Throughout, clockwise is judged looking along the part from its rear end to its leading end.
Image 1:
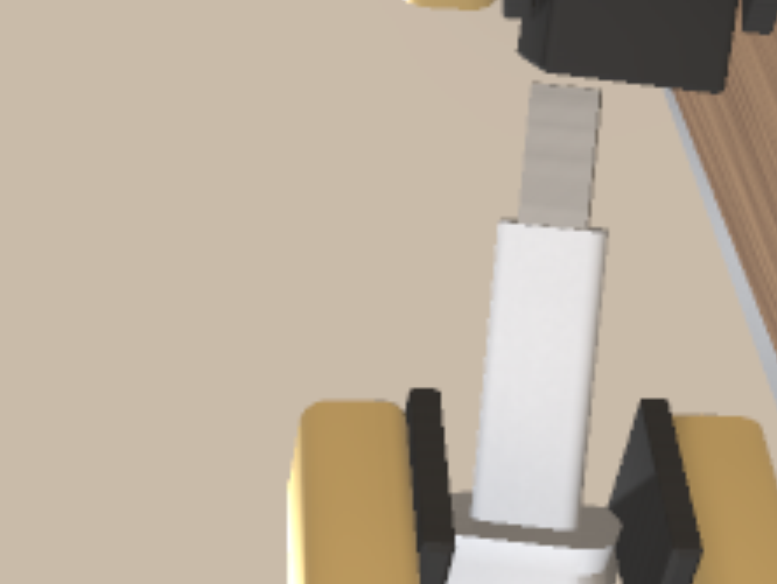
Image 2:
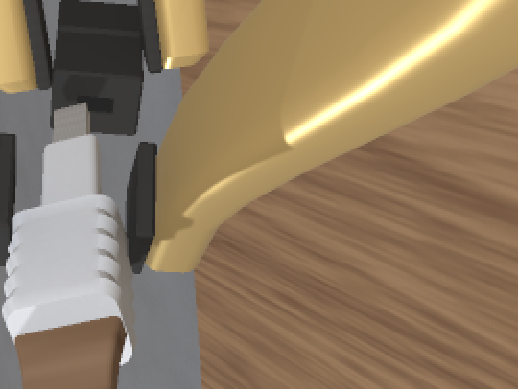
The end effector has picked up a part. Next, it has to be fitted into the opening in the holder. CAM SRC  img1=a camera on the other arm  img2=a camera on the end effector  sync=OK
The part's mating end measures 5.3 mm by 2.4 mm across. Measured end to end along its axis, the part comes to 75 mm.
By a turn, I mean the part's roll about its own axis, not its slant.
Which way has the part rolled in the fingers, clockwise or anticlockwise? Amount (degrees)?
19 degrees anticlockwise
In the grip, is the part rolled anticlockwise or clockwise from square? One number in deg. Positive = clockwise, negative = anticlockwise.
-19
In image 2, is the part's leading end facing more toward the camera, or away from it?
Away
